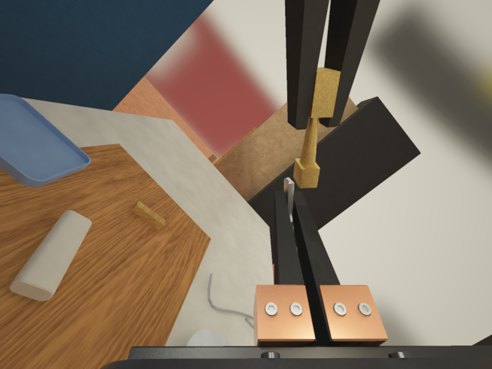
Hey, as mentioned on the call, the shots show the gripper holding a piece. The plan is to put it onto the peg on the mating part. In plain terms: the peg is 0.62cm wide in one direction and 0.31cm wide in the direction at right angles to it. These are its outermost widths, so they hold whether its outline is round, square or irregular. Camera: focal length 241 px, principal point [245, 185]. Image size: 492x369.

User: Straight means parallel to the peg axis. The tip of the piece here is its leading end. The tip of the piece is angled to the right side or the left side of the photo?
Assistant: It is angled to the left side.

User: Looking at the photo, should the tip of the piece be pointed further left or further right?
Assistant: It should be pointed further right.

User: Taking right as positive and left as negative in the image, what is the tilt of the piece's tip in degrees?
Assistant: -3°

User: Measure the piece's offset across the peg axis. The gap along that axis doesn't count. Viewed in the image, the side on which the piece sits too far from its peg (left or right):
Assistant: Right

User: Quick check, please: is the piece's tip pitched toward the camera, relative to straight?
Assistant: No

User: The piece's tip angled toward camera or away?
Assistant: away

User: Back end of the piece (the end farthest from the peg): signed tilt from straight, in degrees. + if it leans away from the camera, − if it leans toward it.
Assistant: -4°

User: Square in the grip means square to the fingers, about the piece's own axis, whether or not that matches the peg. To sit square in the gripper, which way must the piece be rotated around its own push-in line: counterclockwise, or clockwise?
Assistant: It must be rotated counterclockwise, by 8 degrees.

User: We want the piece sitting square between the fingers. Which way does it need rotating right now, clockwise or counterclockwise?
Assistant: It needs rotating counterclockwise, by 8°.

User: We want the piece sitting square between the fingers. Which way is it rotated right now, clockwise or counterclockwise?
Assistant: Right now it's rotated clockwise, by 8°.

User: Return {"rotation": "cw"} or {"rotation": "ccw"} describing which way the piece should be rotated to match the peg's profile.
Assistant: {"rotation": "ccw"}

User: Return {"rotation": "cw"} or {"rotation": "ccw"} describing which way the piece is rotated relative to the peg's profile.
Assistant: {"rotation": "cw"}

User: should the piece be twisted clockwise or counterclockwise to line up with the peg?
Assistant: counterclockwise

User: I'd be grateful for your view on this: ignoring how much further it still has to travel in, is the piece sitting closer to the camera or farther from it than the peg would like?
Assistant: closer
